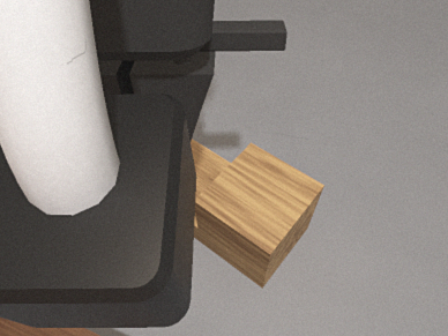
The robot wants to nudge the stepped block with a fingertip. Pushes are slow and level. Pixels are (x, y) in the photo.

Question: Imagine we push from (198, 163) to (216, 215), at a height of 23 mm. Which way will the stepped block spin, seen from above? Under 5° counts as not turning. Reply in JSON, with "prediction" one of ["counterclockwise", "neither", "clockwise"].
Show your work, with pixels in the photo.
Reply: In the photo, it goes mostly down.
The center of mass is at (232, 204). Projected to the push's height, it's at (232, 197).
The push's line passes left of the center of mass.
Pushing down, left of the center of mass, turns it counterclockwise.
Answer: {"prediction": "counterclockwise"}
